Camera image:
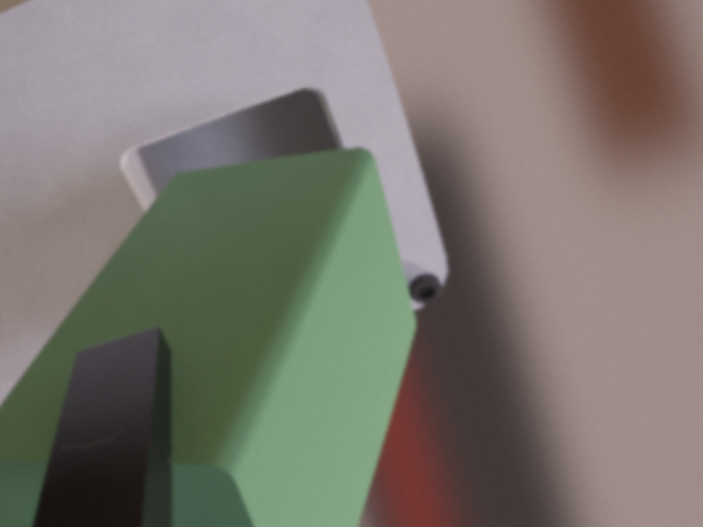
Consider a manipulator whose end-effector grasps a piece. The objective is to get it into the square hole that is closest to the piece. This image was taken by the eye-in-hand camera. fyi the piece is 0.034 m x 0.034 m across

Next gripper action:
Swing the piece's rear end 21.2 degrees right and 7.5 degrees away from the camera, pivoting on its tip. Move the piece 5 mm left and 1 mm away from the camera. Then push it straight in.
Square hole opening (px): (252, 200)
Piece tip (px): (294, 253)
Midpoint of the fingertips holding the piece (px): (188, 459)
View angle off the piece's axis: 36.4 degrees
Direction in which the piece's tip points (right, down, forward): [0.36, -0.63, 0.69]
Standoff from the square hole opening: 18 mm
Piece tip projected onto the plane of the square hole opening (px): (282, 190)
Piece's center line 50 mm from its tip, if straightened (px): (340, 507)
